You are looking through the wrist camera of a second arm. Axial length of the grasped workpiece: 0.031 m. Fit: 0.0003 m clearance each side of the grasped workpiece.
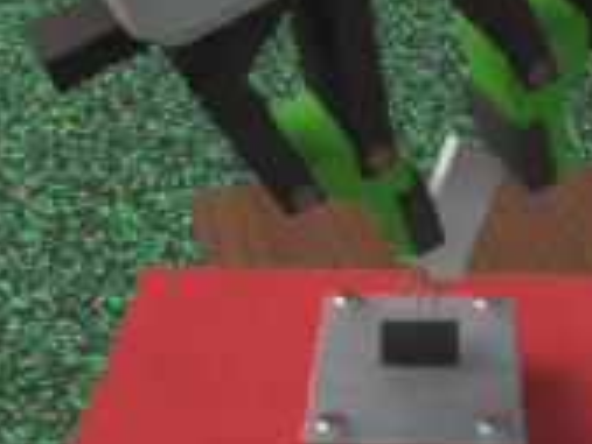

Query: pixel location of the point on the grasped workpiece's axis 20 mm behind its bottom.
[455, 204]
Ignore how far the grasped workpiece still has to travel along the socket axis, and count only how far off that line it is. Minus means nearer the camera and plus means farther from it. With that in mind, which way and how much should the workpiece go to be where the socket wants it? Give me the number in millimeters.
+6.2 mm
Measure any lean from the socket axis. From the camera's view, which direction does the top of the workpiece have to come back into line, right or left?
Left
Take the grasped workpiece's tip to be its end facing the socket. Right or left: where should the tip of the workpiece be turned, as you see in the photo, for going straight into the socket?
right
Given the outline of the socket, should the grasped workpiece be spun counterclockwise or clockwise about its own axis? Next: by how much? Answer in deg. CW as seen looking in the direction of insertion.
Unclear from this view: probably between 35 degrees clockwise and 5 degrees counterclockwise. I'd look again from closer, or from another side.
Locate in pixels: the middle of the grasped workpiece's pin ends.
[416, 301]
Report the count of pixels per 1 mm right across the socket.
4.9
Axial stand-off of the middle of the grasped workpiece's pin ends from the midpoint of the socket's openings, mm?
9.0 mm
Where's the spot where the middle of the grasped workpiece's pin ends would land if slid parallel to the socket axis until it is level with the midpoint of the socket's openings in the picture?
[416, 342]
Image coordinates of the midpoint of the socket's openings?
[419, 329]
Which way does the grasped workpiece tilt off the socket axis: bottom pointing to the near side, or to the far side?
Near side
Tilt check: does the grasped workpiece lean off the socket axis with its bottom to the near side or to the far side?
Near side
